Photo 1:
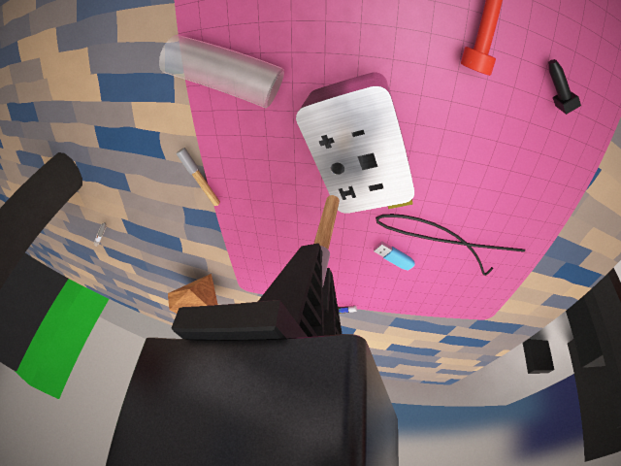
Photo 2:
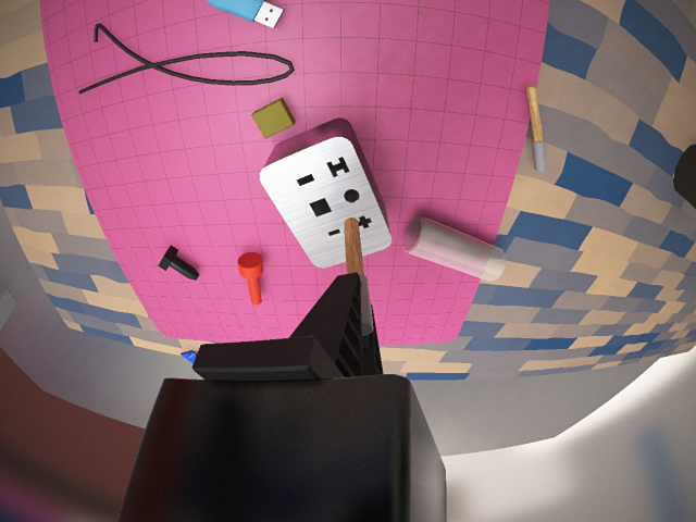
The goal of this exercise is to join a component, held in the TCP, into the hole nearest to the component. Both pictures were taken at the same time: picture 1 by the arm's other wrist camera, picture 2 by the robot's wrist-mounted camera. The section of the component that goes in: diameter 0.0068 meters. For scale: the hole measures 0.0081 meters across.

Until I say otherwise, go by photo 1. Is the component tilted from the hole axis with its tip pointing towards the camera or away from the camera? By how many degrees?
Away, 1°

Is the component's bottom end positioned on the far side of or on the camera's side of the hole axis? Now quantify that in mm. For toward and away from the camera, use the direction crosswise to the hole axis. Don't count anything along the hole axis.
Far side, 1.6 mm

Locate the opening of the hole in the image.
[337, 168]

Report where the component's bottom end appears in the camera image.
[333, 199]

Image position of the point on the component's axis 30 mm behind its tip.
[322, 239]

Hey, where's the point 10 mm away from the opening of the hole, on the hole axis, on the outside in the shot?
[335, 177]

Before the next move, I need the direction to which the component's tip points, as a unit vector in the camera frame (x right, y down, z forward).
[0.20, -0.67, 0.72]

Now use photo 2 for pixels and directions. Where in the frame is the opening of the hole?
[351, 196]

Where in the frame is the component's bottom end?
[351, 222]

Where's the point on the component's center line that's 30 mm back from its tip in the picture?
[354, 266]

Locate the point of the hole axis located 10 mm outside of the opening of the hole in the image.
[352, 205]

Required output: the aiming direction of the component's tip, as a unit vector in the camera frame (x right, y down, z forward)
[-0.05, -0.67, 0.74]

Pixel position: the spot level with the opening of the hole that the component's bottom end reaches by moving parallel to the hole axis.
[350, 193]

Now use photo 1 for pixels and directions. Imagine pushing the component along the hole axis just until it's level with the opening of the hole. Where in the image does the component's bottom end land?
[338, 171]
